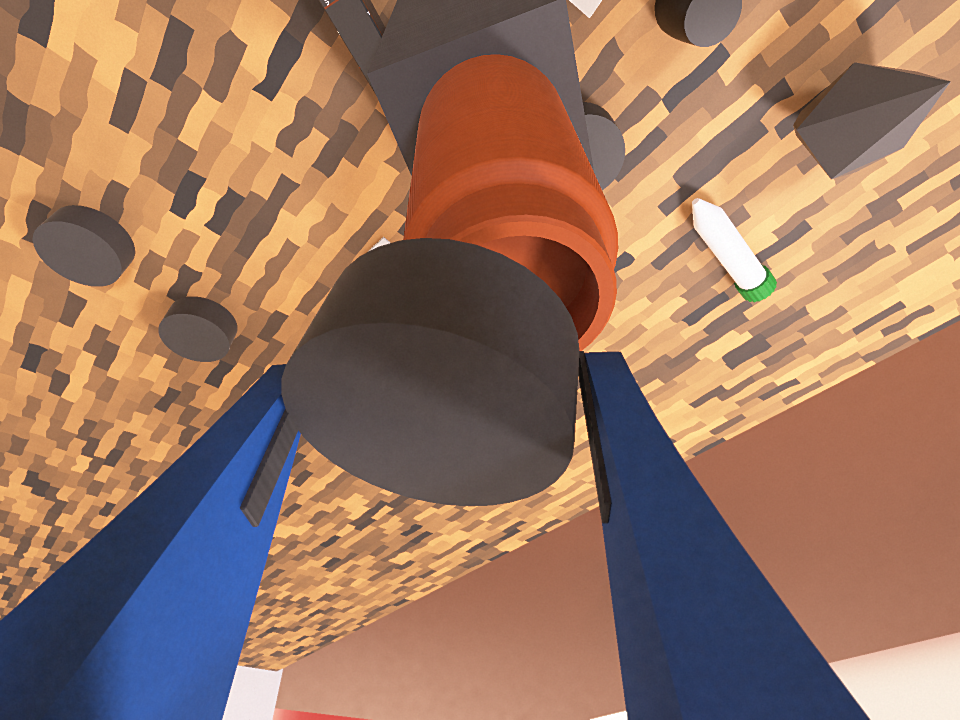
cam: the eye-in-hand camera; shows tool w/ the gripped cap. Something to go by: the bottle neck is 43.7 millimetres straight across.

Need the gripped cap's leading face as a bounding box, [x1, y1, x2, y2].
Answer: [329, 237, 579, 423]
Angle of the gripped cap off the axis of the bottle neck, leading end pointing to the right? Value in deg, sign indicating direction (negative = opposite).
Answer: 12.1
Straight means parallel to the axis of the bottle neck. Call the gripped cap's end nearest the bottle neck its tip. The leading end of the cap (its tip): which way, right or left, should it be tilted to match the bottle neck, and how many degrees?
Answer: Left, 12.1°
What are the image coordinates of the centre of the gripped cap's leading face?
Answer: (451, 346)
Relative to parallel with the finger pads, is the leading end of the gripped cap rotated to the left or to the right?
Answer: Right
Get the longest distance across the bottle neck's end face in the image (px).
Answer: 194 px
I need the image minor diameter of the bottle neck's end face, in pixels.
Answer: 152 px
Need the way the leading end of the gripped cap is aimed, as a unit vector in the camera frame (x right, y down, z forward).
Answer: [0.17, -0.72, 0.68]
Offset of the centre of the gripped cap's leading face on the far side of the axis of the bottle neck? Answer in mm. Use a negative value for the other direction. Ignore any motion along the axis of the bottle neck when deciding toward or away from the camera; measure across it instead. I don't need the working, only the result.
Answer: -3.3
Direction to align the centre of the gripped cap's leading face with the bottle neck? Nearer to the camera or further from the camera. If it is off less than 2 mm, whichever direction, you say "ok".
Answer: Further
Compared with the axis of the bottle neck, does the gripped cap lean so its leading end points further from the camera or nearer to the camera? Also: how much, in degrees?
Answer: Nearer, 1.1°
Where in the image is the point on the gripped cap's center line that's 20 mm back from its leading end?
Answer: (426, 430)
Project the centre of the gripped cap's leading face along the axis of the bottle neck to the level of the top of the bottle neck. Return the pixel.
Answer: (451, 301)
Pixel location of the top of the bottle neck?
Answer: (516, 308)
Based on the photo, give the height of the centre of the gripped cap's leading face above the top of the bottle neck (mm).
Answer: 14.0 mm
